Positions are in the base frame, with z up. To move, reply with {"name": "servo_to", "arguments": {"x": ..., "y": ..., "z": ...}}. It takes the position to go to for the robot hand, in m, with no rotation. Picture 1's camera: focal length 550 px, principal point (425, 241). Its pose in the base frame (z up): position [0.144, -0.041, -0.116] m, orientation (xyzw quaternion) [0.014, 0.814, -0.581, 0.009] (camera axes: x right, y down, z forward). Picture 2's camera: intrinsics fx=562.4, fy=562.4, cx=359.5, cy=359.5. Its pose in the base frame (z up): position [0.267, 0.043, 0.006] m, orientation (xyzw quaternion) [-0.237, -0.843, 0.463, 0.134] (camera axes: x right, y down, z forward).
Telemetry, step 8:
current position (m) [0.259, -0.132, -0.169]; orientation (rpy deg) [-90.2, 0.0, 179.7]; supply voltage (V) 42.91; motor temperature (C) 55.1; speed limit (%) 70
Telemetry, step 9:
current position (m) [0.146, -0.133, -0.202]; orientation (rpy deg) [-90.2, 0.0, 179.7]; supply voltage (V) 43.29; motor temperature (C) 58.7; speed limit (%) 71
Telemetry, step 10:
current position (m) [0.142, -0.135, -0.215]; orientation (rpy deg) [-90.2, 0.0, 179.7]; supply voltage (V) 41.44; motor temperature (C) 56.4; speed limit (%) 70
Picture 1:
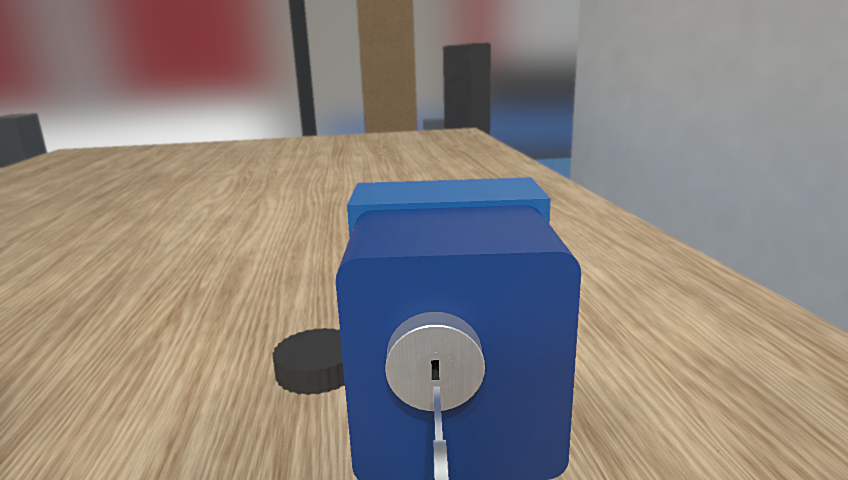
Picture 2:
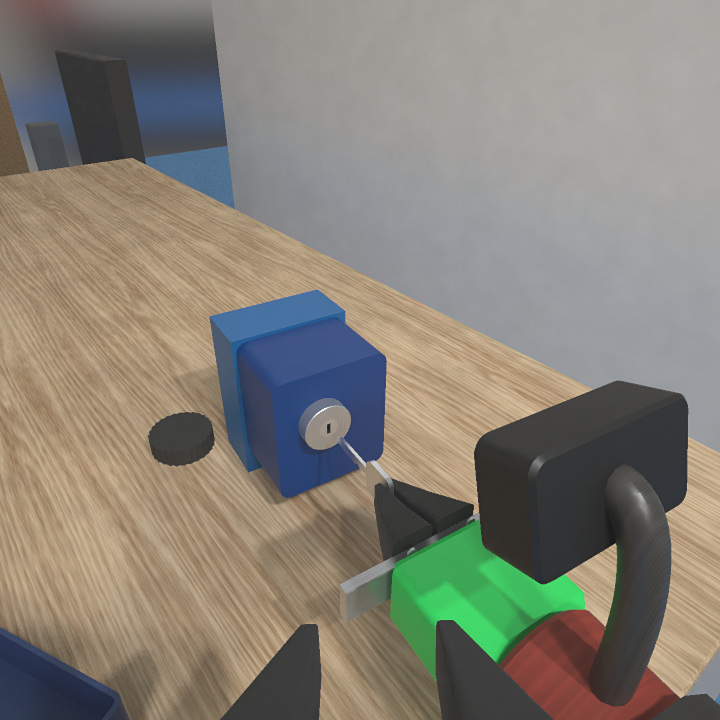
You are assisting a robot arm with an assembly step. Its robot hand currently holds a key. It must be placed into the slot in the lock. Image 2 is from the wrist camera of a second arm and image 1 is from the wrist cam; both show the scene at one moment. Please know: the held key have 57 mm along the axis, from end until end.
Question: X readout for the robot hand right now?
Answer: 0.142

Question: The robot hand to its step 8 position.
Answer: {"name": "servo_to", "arguments": {"x": 0.259, "y": -0.132, "z": -0.169}}

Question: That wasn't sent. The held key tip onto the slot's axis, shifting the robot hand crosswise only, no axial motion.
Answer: {"name": "servo_to", "arguments": {"x": 0.142, "y": -0.135, "z": -0.215}}

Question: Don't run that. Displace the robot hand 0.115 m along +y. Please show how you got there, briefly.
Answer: Now at [0.142, -0.135, -0.215]
Move by [0.000, 0.115, 0.000]
x: 0.142 + 0.000 = 0.142
y: -0.135 + 0.115 = -0.020
z: -0.215 + 0.000 = -0.215
So: {"name": "servo_to", "arguments": {"x": 0.142, "y": -0.020, "z": -0.215}}
